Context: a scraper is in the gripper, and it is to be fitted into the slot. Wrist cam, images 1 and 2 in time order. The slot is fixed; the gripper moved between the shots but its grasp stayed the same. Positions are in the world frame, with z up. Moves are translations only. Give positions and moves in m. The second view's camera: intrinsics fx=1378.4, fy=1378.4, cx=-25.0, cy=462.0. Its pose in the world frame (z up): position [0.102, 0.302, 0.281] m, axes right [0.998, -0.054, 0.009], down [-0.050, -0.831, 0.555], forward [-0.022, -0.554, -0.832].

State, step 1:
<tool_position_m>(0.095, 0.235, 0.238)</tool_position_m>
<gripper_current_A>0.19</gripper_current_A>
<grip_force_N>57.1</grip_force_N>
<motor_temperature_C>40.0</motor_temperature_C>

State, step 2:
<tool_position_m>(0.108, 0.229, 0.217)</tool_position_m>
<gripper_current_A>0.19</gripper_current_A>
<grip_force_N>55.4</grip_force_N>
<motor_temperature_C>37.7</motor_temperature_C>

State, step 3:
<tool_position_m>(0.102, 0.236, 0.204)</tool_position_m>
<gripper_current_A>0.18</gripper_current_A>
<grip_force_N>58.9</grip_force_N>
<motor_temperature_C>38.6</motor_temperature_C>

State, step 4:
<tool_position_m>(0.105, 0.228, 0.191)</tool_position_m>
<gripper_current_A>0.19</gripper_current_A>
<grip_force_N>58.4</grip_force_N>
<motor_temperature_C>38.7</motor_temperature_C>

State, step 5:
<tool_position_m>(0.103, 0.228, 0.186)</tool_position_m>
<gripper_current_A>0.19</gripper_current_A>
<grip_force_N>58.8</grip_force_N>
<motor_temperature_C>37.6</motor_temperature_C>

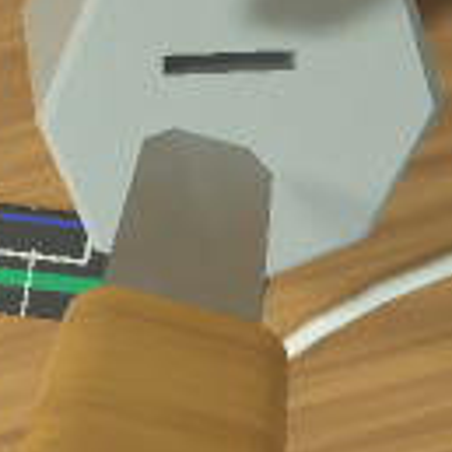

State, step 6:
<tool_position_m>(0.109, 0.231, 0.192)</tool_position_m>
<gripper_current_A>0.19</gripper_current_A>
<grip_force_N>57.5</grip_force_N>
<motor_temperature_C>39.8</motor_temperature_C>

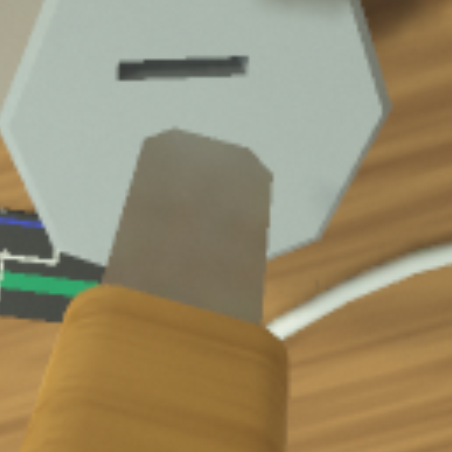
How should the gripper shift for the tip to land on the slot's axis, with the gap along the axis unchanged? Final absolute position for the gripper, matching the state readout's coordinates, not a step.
(0.109, 0.233, 0.192)
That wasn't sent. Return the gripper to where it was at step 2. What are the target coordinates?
(0.108, 0.229, 0.217)
